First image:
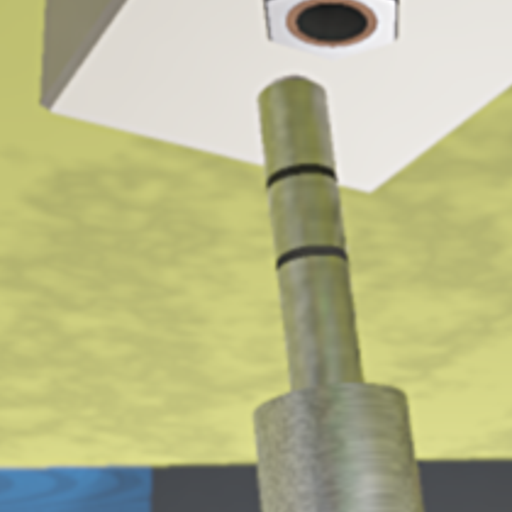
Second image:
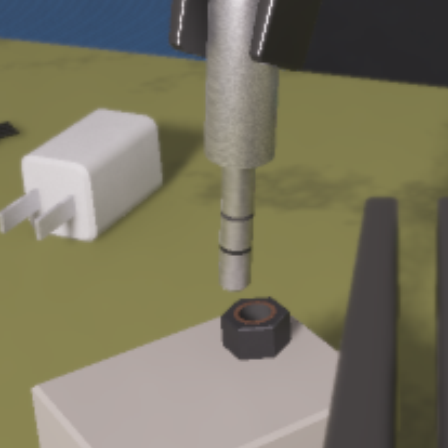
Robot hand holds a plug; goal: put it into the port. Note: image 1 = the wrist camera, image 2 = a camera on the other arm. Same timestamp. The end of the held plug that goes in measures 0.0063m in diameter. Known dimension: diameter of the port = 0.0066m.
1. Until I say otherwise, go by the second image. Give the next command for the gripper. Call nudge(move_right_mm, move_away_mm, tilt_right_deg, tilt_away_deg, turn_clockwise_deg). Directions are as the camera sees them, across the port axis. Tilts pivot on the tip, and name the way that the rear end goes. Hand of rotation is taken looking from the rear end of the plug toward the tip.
nudge(3.6, -1.2, -6, 4, 0)

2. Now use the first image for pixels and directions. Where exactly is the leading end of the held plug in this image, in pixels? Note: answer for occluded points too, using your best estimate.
(290,87)

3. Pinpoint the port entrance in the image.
(331,22)

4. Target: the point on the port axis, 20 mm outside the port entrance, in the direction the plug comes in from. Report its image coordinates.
(330,230)

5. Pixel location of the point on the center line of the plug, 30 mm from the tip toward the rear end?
(330,407)

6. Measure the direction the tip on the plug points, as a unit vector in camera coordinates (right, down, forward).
[-0.12, -0.97, 0.21]

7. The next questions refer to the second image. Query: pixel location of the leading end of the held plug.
(234,285)

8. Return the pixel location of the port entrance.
(254,312)

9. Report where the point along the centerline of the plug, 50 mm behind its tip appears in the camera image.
(243,55)

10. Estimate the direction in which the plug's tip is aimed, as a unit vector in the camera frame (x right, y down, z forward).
[-0.09, 0.90, 0.43]

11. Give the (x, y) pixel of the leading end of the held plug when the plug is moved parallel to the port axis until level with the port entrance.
(236,311)

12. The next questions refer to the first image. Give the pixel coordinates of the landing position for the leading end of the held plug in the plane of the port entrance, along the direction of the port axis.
(291,28)
